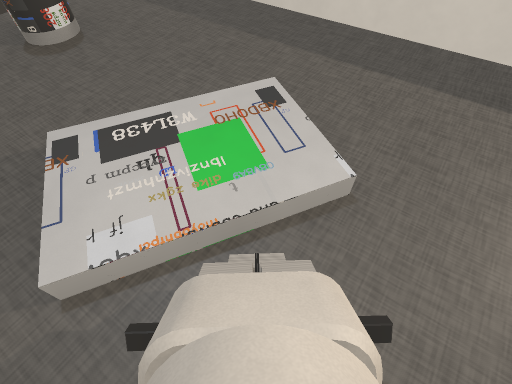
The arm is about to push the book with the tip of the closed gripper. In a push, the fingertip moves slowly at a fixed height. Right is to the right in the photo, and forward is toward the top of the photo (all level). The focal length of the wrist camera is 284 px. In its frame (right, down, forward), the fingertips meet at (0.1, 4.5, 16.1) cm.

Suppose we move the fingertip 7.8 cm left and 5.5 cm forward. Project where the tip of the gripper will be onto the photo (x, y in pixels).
(143, 195)

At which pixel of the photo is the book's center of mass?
(192, 162)

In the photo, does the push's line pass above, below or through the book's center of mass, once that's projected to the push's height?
Below it

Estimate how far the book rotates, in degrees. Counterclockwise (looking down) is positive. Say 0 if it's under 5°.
-27
